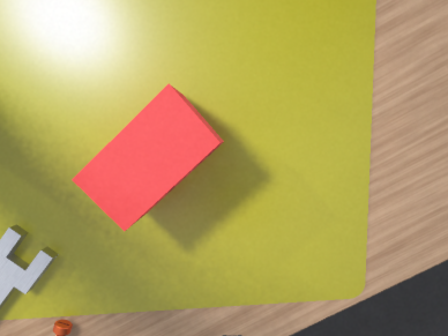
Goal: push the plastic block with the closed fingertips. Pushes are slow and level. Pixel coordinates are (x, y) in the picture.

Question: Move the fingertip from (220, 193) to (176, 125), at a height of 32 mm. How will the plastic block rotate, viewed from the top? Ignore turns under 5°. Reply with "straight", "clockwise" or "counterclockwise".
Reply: counterclockwise
